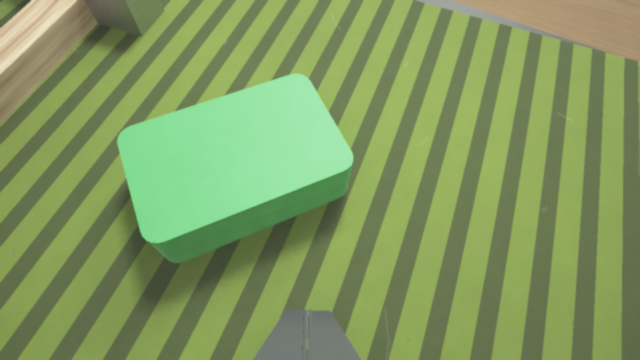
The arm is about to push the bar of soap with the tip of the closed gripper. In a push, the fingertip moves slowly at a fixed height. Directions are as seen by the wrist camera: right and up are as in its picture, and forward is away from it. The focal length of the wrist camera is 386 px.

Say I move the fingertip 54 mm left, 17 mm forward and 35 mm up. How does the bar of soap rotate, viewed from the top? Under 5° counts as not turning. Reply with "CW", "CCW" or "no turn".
CW

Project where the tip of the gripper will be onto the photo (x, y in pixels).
[163, 204]

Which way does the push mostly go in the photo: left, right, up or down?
left

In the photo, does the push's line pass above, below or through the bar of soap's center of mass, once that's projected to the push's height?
Below it

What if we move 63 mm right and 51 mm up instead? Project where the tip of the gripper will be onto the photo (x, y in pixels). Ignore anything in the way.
[503, 157]

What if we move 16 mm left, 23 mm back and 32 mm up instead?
[245, 224]
